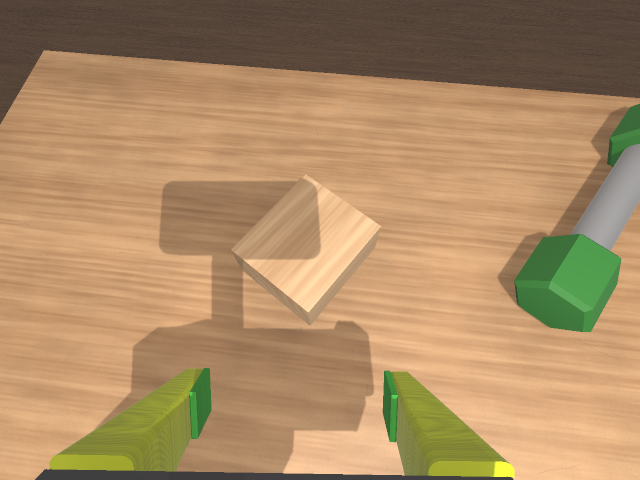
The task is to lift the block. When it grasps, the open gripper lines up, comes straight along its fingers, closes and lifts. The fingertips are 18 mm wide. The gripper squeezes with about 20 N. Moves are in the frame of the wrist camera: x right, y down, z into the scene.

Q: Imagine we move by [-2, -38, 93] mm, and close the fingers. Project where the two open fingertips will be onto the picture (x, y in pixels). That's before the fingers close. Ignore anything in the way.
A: [248, 271] and [355, 272]

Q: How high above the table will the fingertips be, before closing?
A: 24 mm

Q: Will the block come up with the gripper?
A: No
